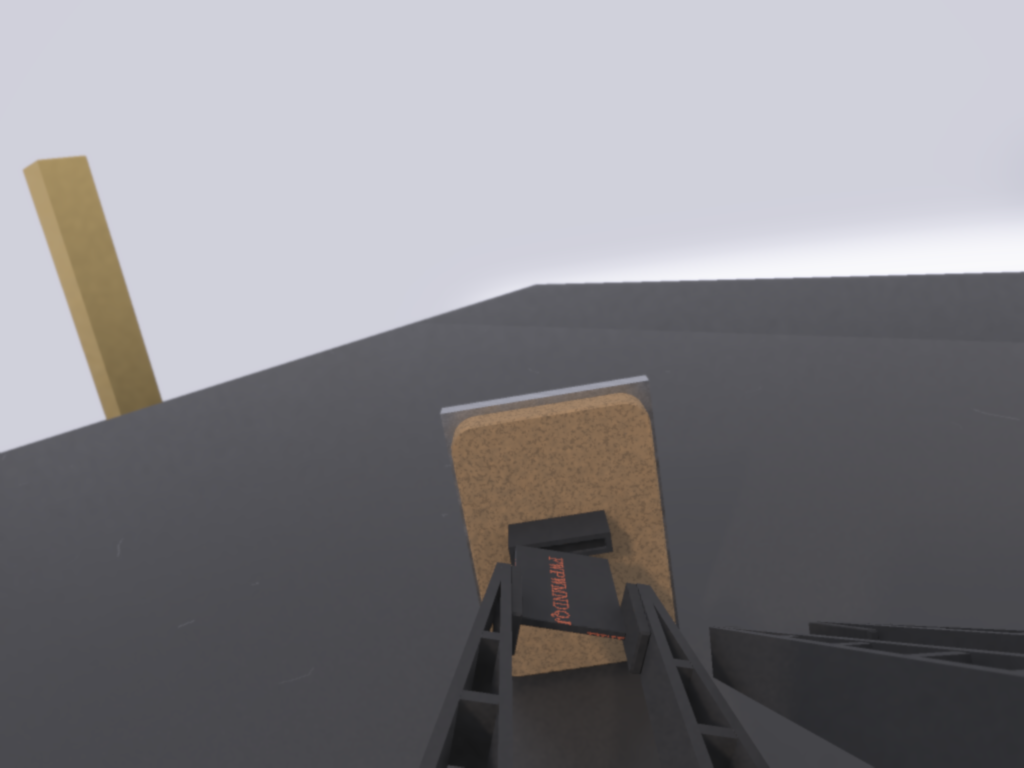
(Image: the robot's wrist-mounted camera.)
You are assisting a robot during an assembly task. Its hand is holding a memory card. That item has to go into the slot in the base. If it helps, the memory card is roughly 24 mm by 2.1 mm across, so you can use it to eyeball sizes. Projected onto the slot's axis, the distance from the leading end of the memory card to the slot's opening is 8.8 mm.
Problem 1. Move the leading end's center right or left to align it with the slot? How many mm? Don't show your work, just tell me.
0.0 mm
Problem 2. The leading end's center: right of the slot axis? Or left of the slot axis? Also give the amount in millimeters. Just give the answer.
0.0 mm
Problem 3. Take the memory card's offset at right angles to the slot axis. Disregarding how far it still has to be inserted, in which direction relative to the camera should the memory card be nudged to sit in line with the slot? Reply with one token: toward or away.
away
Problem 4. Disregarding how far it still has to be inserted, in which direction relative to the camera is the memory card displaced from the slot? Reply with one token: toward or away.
toward
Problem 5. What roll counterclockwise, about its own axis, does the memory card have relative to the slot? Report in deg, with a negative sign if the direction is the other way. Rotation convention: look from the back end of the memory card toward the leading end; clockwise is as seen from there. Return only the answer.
-19
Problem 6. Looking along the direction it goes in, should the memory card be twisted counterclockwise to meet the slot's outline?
Yes.
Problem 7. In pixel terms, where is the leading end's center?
(561, 555)
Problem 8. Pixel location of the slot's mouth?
(560, 549)
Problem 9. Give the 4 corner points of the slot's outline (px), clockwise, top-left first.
(515, 552), (604, 538), (605, 547), (517, 560)
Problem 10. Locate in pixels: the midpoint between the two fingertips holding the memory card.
(569, 593)
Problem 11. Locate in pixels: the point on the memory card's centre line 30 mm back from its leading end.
(570, 623)
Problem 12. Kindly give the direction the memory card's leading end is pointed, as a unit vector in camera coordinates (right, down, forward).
[0.00, -0.27, 0.96]
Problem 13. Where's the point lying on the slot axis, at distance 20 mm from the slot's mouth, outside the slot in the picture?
(566, 589)
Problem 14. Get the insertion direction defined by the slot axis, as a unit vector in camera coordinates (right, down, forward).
[0.00, -0.27, 0.96]
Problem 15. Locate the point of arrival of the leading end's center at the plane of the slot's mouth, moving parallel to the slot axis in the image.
(559, 539)
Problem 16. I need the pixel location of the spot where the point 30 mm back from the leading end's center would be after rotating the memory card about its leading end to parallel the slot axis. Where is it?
(570, 623)
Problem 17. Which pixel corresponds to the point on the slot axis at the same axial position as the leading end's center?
(562, 566)
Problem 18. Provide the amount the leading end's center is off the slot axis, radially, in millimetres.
3.2 mm
